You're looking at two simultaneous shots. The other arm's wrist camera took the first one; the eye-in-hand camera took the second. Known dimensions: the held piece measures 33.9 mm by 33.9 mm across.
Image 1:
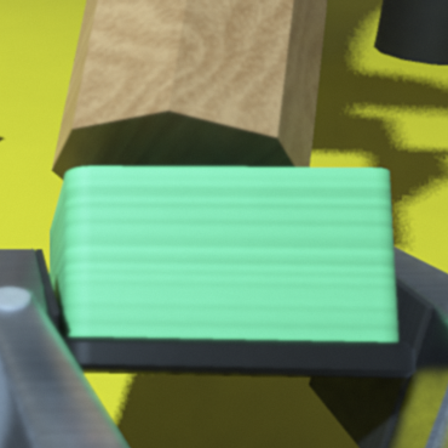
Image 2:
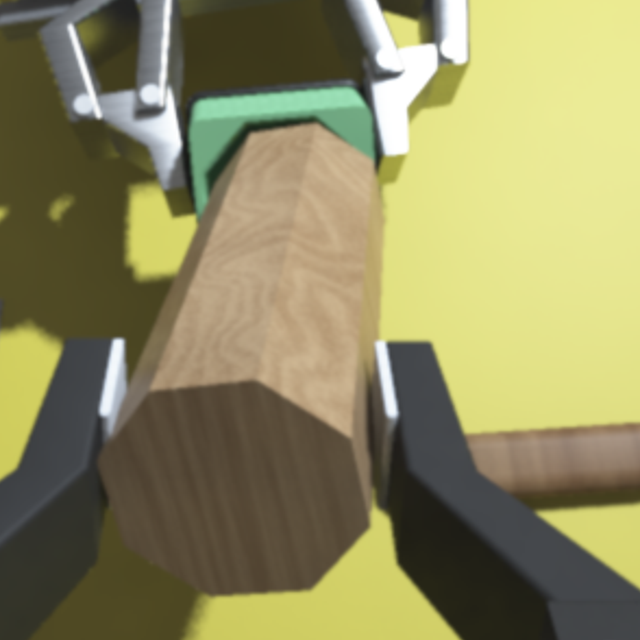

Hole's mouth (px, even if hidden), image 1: [188, 208]
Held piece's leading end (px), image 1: [171, 178]
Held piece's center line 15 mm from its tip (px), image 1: [185, 89]
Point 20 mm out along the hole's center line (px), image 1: [186, 78]
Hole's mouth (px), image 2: [286, 200]
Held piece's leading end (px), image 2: [299, 202]
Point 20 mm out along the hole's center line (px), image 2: [293, 230]
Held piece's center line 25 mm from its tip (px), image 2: [286, 259]
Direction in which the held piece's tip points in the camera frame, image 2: [0.13, -0.35, 0.93]
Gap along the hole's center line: 4.3 mm
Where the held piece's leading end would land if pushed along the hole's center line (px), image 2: [298, 196]
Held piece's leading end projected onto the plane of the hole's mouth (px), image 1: [171, 206]
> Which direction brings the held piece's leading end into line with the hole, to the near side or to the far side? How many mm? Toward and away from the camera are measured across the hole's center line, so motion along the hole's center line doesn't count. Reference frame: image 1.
1.3 mm to the far side
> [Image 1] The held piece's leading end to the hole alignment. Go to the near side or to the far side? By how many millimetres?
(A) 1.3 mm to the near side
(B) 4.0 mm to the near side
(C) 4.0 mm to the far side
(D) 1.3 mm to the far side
D
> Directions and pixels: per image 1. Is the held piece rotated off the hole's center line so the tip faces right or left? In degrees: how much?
8 deg left
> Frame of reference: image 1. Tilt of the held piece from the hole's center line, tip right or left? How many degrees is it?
8 deg left
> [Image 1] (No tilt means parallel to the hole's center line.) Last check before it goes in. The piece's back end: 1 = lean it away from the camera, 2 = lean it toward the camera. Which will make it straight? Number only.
2
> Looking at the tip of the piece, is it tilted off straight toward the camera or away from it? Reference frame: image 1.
Toward
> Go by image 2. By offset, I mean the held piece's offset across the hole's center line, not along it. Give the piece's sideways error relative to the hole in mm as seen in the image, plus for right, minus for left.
+2.6 mm
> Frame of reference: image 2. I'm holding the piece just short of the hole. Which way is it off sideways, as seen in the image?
Right.
